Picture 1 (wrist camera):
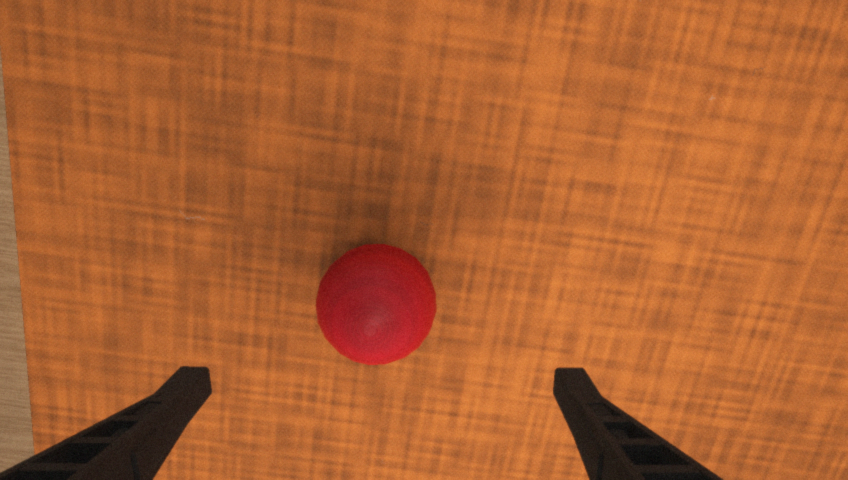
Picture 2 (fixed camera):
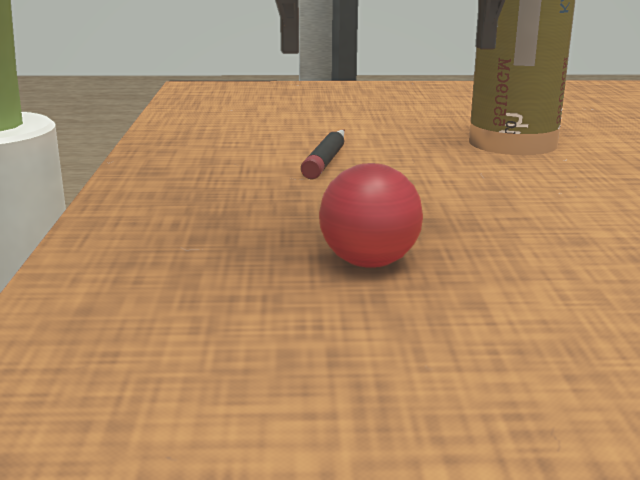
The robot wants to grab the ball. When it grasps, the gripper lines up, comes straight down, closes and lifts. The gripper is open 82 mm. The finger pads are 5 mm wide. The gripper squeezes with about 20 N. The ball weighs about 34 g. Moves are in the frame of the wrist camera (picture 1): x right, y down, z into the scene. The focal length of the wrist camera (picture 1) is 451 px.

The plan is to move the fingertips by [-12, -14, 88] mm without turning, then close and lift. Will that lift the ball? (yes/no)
yes

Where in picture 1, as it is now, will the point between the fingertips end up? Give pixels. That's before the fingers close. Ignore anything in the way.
[374, 286]

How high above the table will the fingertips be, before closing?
8 mm
